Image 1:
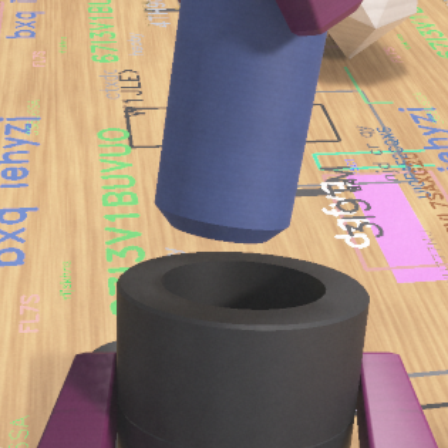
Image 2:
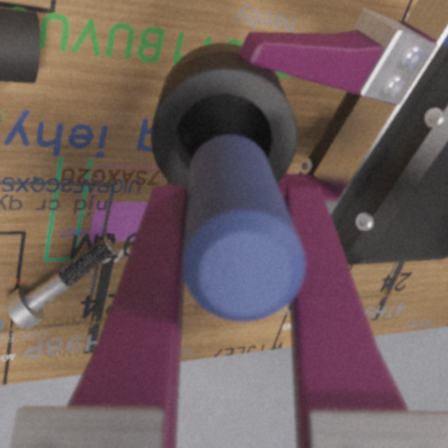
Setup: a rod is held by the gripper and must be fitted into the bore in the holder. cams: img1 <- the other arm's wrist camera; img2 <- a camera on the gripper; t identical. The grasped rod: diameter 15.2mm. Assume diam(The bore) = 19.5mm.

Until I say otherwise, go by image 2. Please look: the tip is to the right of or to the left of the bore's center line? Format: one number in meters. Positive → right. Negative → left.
+0.001
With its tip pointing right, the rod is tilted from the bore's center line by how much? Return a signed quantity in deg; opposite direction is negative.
-1
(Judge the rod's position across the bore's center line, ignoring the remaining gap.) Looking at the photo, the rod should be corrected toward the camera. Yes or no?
Yes
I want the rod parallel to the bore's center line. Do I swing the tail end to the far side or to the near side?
Far side
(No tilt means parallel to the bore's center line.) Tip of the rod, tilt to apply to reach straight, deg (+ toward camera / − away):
6°
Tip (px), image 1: (219, 230)
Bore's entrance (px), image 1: (243, 282)
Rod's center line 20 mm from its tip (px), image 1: (250, 40)
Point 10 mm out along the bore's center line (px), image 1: (249, 198)
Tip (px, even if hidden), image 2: (229, 170)
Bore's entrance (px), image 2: (224, 140)
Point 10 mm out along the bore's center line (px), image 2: (225, 159)
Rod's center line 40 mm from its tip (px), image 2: (242, 258)
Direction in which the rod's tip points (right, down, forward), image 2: [-0.03, -0.29, 0.96]
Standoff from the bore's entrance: 0.007 m
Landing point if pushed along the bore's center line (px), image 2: (228, 158)
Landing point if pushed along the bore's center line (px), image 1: (216, 287)
